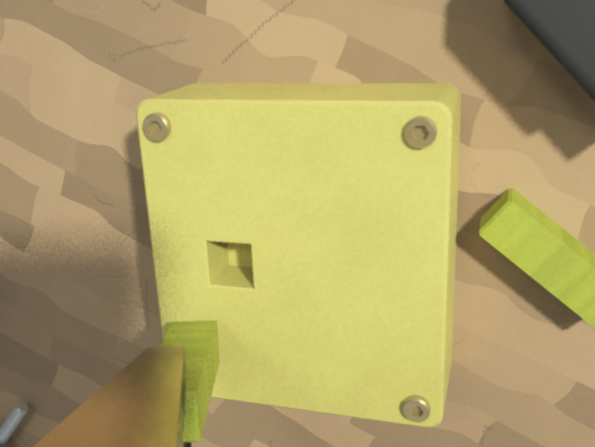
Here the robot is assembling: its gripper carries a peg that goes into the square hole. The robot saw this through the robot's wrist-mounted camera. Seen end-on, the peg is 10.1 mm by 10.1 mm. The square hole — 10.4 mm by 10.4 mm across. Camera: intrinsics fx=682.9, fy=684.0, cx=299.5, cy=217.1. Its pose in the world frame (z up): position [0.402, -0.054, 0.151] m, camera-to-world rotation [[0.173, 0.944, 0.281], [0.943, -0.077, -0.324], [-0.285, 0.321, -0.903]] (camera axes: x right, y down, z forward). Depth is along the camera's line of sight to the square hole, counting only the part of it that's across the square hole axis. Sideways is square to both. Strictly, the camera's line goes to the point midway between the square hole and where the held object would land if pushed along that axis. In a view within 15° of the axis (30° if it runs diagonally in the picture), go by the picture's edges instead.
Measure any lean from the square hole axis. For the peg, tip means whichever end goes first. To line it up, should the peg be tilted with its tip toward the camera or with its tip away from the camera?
Tilt it 15° with its tip toward the camera.

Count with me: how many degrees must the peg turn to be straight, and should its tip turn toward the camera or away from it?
15 degrees, toward the camera.

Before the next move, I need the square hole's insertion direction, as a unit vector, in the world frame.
[0.00, 0.00, -1.00]

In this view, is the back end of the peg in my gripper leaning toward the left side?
No

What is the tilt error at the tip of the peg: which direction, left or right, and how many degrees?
Left, 9°

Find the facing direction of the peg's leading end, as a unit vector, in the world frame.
[0.04, -0.30, -0.95]

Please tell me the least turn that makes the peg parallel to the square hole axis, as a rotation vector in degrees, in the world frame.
[18, 2, 0]

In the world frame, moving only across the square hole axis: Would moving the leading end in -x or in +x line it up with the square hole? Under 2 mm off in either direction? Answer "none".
-x

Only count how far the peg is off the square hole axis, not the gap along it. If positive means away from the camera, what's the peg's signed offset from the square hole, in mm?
+17.9 mm

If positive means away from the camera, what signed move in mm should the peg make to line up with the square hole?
-17.9 mm

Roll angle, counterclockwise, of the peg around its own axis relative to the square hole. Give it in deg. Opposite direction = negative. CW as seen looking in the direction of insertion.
0

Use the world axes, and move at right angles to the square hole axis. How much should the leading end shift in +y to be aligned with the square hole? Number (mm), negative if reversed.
10.0

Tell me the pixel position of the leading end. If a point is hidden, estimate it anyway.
x=196, y=341

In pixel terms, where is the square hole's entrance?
x=229, y=265

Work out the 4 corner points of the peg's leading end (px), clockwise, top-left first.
x=175, y=323, x=214, y=322, x=217, y=358, x=177, y=359

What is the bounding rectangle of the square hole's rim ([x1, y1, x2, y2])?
[205, 241, 253, 289]

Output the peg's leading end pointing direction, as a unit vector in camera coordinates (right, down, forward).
[-0.01, -0.24, 0.97]

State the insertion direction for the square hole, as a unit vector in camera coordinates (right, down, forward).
[0.28, -0.32, 0.90]

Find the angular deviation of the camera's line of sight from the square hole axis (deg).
32 deg

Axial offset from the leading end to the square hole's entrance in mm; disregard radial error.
4.2 mm

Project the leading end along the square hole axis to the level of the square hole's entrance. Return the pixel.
x=203, y=332
